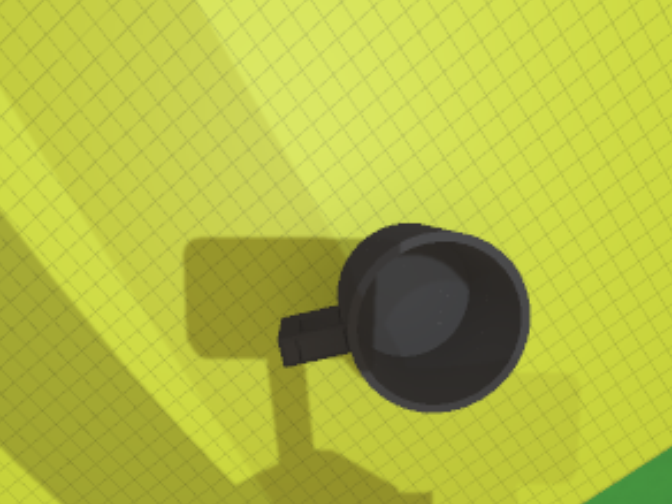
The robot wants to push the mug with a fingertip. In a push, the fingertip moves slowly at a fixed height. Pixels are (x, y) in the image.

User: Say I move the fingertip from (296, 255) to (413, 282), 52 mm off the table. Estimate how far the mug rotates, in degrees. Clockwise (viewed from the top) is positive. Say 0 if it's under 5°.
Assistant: 31
